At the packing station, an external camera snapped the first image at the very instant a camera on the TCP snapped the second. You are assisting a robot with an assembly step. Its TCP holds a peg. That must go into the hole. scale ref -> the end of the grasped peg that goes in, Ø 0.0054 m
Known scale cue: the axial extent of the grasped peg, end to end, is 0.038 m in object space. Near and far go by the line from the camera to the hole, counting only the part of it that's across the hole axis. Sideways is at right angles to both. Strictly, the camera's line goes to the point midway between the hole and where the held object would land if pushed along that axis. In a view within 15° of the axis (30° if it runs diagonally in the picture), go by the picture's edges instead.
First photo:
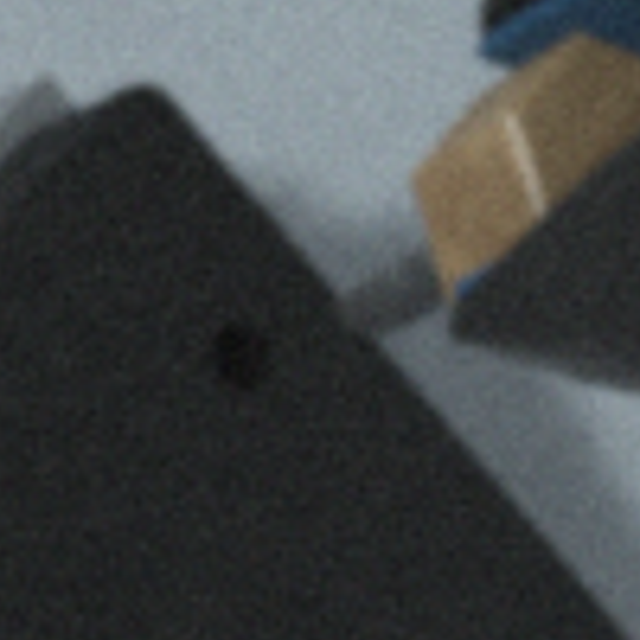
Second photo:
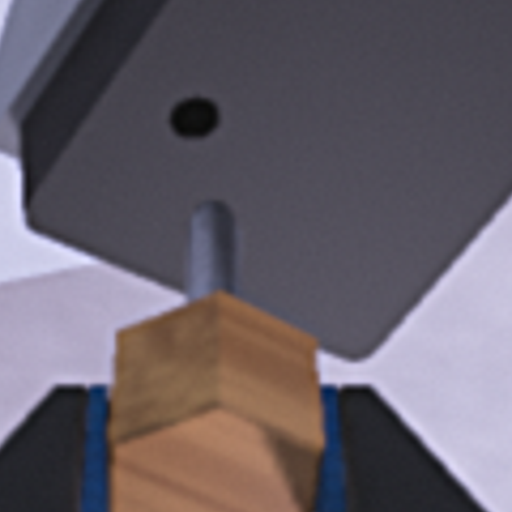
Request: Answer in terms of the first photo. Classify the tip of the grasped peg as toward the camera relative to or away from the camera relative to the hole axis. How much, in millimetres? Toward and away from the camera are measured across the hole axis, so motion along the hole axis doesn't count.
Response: 0.5 mm away
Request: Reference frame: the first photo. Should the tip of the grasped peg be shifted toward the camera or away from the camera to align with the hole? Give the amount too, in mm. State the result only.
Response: 0.5 mm toward
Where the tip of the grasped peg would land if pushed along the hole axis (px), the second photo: x=193, y=114
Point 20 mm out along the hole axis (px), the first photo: x=367, y=309
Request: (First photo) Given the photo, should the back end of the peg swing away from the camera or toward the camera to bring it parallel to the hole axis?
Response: Toward
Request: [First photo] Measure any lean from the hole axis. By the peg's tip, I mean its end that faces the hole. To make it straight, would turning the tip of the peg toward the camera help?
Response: No
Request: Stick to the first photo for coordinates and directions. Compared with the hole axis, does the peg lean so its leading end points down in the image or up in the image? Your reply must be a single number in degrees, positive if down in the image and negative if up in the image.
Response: +6
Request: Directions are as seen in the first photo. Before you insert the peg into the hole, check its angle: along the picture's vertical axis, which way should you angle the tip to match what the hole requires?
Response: Up
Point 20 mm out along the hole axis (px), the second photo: x=217, y=232
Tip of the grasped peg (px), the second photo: x=213, y=214
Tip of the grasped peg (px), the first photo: x=359, y=315
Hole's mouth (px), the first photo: x=242, y=357
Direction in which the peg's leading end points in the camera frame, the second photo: [0.00, -0.63, 0.77]
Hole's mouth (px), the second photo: x=195, y=118
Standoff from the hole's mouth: 17.7 mm
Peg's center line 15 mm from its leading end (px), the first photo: x=461, y=255
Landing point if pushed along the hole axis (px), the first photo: x=248, y=356
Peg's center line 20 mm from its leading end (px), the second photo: x=213, y=349
